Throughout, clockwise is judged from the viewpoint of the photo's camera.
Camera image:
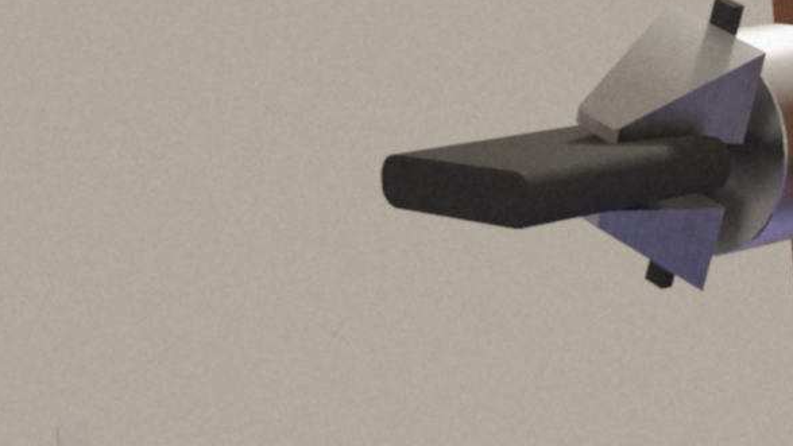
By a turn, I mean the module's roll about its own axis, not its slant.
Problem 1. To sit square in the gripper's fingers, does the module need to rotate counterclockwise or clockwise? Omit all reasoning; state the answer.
Clockwise
